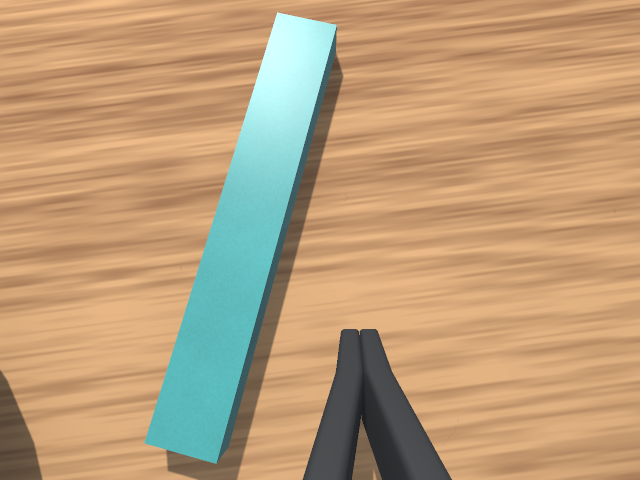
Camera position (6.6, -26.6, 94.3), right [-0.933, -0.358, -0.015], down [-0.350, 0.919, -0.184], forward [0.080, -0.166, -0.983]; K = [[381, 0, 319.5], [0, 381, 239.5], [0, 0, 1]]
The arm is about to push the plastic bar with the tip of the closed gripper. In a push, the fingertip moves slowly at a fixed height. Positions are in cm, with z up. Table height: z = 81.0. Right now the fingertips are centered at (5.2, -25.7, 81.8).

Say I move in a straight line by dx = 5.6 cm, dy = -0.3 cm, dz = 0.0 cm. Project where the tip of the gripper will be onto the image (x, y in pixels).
(202, 282)

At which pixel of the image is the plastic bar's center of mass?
(254, 218)

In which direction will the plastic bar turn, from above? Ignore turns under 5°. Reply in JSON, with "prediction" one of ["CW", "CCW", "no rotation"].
{"prediction": "CW"}

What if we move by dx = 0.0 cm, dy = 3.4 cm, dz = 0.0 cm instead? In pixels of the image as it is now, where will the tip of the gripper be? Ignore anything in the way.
(319, 466)
